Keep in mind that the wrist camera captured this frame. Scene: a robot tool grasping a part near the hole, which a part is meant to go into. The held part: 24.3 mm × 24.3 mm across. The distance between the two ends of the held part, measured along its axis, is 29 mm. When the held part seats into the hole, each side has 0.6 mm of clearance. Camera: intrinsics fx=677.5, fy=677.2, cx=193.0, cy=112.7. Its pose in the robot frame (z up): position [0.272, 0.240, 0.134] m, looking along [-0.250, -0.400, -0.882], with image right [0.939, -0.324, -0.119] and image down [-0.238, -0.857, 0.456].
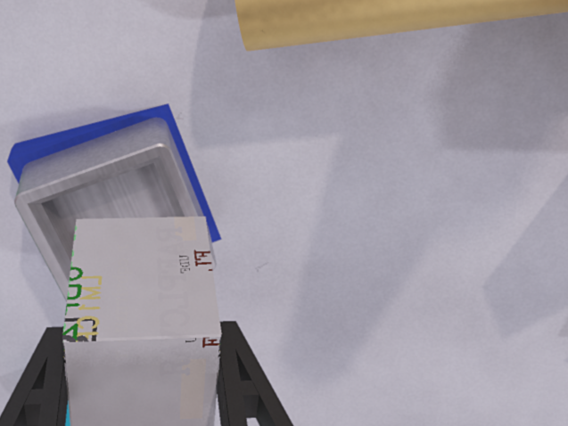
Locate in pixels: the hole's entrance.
[119, 235]
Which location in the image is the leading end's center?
[141, 264]
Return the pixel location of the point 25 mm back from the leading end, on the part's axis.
[142, 369]
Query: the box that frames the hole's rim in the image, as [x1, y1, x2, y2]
[40, 167, 193, 299]
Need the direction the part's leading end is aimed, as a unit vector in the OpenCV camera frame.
[-0.07, -0.51, 0.86]
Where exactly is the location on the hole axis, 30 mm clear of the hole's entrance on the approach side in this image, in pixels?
[120, 329]
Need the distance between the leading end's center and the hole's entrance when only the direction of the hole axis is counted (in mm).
13.7 mm
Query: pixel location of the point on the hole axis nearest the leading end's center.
[119, 273]
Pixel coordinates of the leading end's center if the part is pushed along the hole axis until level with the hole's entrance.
[139, 227]
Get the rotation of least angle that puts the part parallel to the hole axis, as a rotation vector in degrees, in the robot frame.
[-7, 4, 2]
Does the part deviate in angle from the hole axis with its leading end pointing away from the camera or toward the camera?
Toward
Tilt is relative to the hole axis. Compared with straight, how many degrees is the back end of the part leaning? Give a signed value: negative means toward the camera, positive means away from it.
+8°
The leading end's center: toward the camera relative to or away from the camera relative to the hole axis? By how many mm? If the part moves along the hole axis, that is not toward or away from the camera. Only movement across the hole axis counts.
Toward, 1.9 mm
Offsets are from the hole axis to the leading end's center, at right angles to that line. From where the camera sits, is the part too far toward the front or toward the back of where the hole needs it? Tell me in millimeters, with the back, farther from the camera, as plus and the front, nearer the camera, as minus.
-1.9 mm
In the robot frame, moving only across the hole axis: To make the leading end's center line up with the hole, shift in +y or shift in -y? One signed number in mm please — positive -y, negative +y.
0.3
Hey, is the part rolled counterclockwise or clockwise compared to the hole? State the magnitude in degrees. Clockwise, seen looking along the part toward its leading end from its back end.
Clockwise, 20 deg
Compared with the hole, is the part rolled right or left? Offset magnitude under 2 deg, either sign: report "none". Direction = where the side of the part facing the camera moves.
Right
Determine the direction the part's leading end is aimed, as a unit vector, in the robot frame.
[-0.16, 0.12, -0.98]
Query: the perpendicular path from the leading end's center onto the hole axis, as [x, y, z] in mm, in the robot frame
[-4.7, -0.3, 1.1]
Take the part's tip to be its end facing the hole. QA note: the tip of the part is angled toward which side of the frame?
Right
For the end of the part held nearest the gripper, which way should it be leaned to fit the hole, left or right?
right
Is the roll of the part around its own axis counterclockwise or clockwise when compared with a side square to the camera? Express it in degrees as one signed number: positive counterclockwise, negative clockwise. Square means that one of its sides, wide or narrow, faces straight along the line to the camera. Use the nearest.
0
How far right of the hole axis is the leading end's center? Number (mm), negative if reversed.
4.4
